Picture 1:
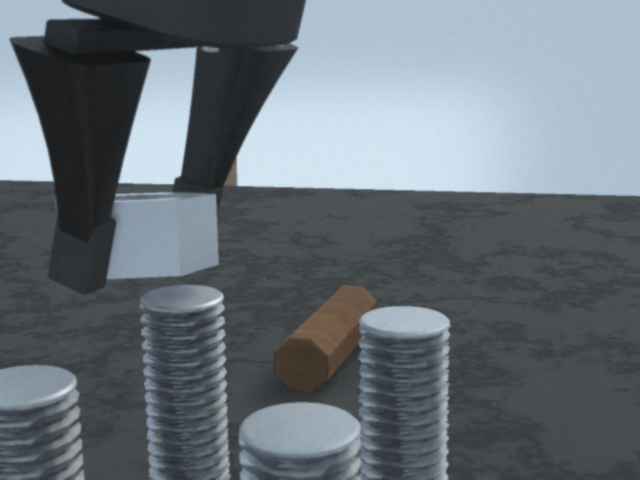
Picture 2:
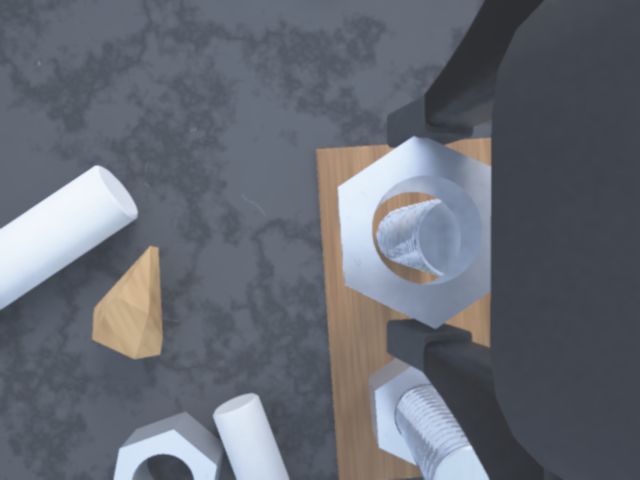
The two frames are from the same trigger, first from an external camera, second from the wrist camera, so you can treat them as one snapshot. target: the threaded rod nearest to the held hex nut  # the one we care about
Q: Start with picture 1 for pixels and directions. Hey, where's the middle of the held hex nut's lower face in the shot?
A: (139,269)
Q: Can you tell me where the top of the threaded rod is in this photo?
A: (181,295)
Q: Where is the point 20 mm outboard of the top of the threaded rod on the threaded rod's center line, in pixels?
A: (178,225)
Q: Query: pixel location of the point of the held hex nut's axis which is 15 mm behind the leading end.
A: (137,216)
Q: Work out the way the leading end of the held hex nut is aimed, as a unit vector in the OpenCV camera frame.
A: [0.03, 0.99, 0.11]
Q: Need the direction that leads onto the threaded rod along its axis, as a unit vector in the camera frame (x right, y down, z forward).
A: [0.01, 0.97, 0.23]
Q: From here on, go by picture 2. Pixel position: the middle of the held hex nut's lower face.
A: (413,237)
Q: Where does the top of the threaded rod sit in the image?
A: (457,237)
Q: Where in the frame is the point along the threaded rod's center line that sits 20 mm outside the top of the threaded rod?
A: (482,237)
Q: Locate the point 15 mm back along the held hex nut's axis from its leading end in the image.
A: (422,231)
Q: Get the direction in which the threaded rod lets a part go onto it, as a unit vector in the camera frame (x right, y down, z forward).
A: [-0.03, -0.01, 1.00]
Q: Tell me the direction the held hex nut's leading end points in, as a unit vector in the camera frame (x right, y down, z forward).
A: [0.04, 0.09, 1.00]
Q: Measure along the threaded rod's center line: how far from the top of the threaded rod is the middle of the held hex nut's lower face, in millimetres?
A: 6 mm
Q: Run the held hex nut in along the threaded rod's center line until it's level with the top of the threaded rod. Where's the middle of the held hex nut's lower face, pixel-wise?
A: (408,237)
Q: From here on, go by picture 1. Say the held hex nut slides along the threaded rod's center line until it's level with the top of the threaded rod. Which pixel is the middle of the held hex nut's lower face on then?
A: (141,290)
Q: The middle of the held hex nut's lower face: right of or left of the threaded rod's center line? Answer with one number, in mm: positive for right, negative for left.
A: -11
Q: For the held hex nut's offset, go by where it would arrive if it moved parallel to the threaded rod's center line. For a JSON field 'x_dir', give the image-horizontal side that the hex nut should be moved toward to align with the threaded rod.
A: right
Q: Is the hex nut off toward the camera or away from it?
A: away
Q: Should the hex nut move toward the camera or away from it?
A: toward
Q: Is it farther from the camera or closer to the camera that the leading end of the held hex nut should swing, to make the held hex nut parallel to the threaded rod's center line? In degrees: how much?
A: 7° farther
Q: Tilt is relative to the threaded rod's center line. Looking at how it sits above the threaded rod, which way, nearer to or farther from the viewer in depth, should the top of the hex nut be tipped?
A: Toward the viewer
